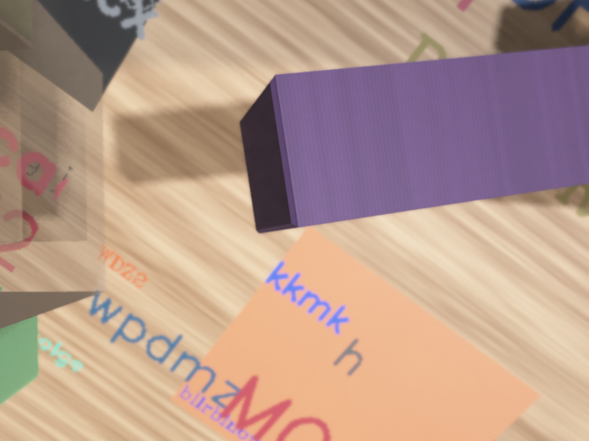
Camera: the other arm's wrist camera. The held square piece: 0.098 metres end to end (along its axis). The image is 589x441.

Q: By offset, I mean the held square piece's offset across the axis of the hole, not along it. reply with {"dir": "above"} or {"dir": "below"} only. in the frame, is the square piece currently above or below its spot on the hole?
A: {"dir": "below"}
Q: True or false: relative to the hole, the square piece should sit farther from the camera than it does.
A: False
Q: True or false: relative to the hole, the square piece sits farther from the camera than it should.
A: True
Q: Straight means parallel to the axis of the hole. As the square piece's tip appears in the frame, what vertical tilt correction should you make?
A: Tip tilted up
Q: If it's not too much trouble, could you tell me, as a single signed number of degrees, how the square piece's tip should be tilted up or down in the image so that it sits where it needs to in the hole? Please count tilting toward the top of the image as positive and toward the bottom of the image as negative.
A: +5°
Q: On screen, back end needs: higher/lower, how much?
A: Lower, 5°
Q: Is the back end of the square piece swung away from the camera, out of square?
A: Yes
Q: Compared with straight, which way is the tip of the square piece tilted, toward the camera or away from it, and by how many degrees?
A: Toward the camera, 15°
